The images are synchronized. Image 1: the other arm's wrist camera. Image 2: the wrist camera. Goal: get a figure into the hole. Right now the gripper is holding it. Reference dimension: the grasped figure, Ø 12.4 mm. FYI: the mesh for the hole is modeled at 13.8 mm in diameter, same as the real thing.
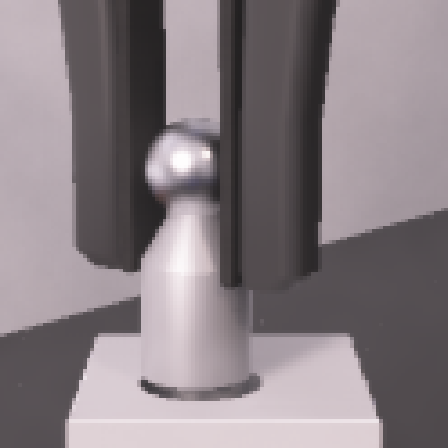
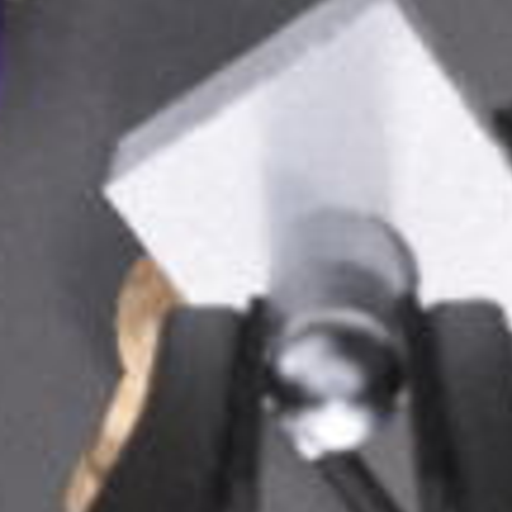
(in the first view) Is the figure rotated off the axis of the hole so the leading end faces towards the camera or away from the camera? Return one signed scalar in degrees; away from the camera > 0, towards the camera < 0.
0.0
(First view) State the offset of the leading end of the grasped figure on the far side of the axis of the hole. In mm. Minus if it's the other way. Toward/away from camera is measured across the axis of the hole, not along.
1.7
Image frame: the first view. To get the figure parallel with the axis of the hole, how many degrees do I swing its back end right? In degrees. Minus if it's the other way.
0.0
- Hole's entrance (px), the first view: (200, 382)
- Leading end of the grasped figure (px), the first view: (196, 376)
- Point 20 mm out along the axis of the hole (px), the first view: (200, 206)
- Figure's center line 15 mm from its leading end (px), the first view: (196, 247)
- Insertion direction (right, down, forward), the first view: [0.00, 0.97, 0.22]
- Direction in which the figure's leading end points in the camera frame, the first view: [0.00, 0.97, 0.22]
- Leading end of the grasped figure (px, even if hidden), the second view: (332, 269)
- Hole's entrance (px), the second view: (347, 280)
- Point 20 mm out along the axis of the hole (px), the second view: (351, 371)
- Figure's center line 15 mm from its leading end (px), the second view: (334, 334)
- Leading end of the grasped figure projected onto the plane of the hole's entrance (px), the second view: (332, 269)
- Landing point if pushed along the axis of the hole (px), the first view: (196, 377)
